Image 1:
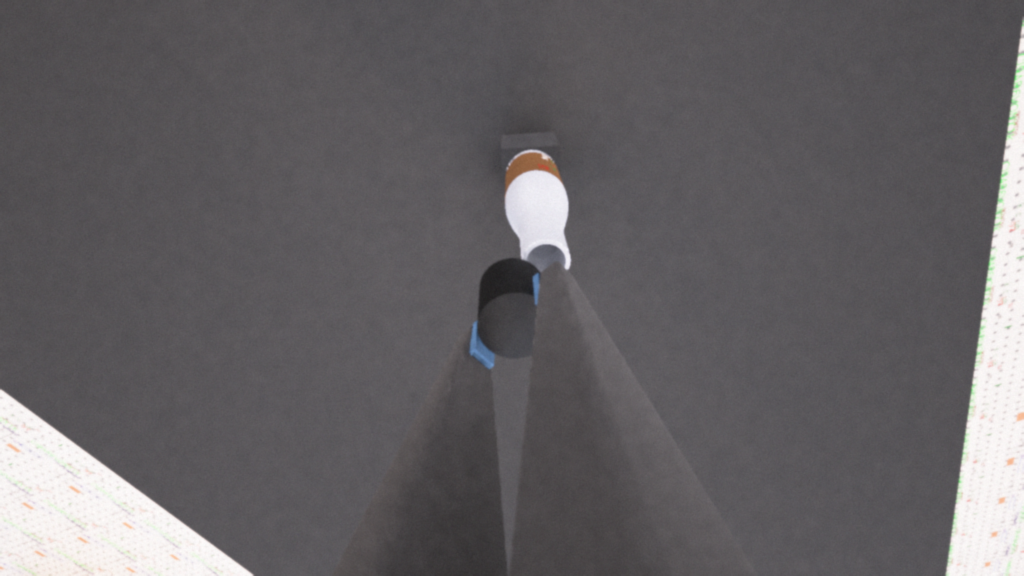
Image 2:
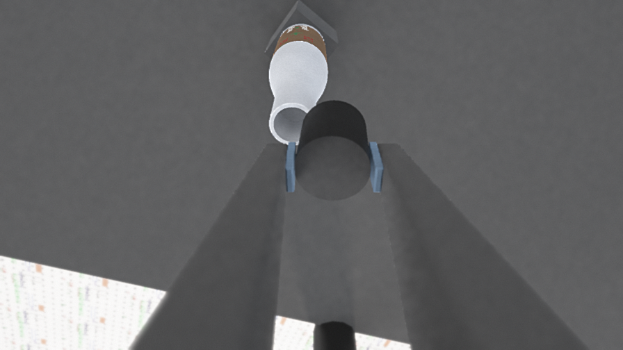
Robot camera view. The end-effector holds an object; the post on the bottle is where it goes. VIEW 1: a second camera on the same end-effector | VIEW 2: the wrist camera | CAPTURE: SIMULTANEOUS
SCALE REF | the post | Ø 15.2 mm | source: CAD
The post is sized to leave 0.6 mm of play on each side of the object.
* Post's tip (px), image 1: (546, 262)
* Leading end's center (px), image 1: (512, 287)
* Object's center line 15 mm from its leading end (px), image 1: (514, 311)
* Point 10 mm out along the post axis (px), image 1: (548, 277)
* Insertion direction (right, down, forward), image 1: [-0.01, -0.50, 0.87]
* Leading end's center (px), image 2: (334, 129)
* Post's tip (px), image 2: (292, 125)
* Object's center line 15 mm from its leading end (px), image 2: (332, 153)
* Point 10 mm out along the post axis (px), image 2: (290, 139)
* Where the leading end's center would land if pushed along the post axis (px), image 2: (333, 127)
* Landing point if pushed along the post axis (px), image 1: (512, 285)
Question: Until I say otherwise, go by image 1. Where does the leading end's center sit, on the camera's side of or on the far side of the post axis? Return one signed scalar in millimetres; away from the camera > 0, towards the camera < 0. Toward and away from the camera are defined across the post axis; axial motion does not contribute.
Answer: 7.2
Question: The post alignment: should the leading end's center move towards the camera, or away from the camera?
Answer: Towards
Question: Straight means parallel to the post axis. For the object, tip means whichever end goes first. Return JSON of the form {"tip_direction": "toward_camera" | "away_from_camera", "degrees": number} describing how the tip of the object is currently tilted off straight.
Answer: {"tip_direction": "away_from_camera", "degrees": 3}
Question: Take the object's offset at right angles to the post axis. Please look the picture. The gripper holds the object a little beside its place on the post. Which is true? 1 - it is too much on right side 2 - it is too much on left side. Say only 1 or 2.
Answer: 2
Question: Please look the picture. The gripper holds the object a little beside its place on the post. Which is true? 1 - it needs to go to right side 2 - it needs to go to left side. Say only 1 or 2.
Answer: 1
